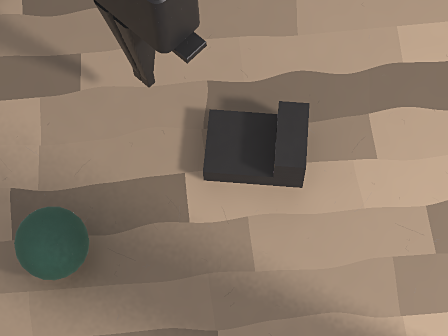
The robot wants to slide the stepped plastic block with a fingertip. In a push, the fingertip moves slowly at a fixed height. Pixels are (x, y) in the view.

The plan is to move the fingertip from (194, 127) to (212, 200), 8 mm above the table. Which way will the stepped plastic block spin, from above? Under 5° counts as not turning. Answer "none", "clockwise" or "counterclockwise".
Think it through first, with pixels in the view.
In the view, it goes mostly down.
The center of mass is at (265, 146).
The push's line passes left of the center of mass.
Pushing down, left of the center of mass, turns it counterclockwise.
Answer: counterclockwise
